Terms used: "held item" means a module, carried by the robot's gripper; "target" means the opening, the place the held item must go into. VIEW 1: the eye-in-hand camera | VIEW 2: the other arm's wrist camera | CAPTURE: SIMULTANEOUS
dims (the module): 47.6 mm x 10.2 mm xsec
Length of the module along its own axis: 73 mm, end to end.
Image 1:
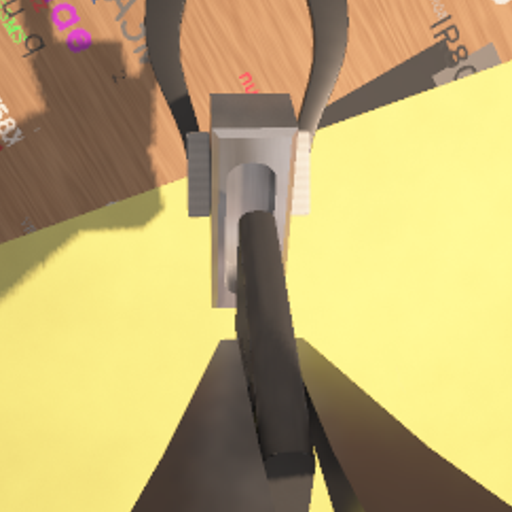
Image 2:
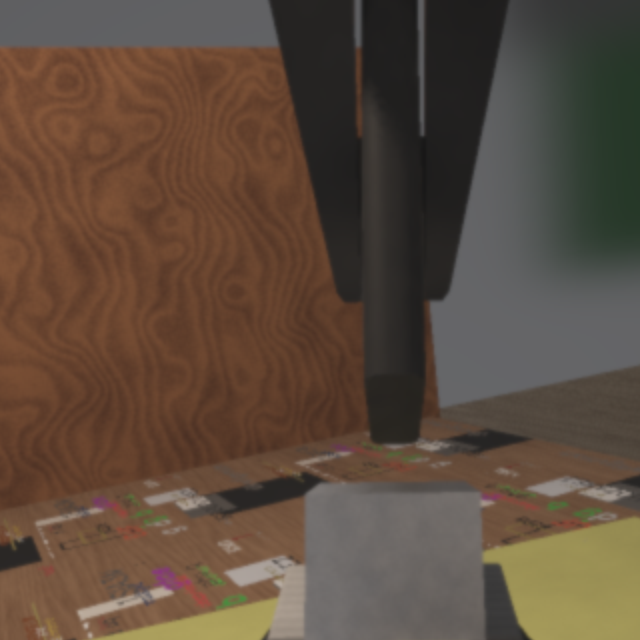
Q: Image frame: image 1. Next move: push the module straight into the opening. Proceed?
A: Yes. It's lined up and straight, so guide it straight in.
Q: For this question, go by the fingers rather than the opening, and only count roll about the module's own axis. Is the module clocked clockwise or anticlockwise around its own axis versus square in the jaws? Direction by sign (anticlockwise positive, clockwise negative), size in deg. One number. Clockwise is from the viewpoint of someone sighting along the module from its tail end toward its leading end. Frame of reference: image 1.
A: 0
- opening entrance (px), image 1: x=249, y=233
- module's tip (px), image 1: x=254, y=276
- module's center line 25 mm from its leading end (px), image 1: x=261, y=343
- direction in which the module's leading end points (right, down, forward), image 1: [-0.06, -0.57, 0.82]
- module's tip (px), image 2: x=394, y=415
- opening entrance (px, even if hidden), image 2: x=396, y=518
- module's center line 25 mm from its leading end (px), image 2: x=393, y=289
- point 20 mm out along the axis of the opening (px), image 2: x=394, y=412
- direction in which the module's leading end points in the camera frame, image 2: [0.01, 0.99, -0.17]
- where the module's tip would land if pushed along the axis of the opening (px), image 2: x=396, y=518
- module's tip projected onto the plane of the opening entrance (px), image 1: x=249, y=233
